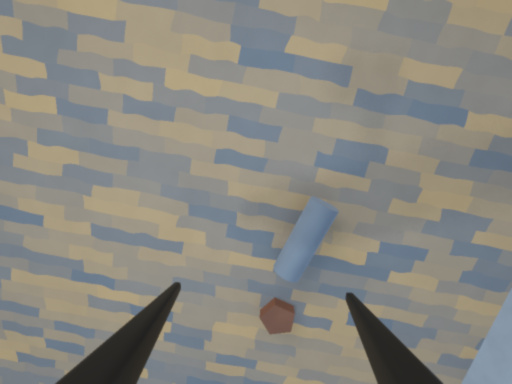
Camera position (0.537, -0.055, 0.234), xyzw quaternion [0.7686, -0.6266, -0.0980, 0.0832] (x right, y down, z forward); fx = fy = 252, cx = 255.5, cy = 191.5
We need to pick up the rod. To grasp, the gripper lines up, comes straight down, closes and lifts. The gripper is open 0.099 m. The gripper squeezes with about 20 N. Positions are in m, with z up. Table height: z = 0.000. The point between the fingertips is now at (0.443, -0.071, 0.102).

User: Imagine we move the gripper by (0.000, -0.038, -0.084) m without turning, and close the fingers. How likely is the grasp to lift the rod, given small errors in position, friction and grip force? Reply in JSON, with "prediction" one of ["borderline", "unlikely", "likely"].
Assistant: {"prediction": "borderline"}
